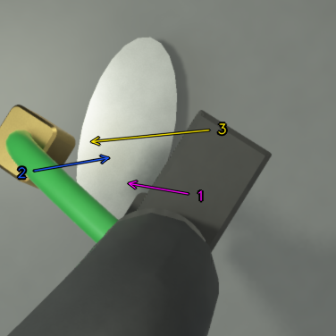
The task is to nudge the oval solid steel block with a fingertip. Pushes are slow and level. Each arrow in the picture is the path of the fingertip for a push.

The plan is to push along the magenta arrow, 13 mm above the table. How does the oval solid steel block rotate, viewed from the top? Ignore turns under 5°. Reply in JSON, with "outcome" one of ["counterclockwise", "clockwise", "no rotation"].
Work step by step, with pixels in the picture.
The push goes from [188, 193] to [128, 183].
In the picture, it goes mostly left.
The center of mass is at [127, 137].
The push's line passes below the center of mass.
Pushing left, below the center of mass, turns it clockwise.
Answer: {"outcome": "clockwise"}
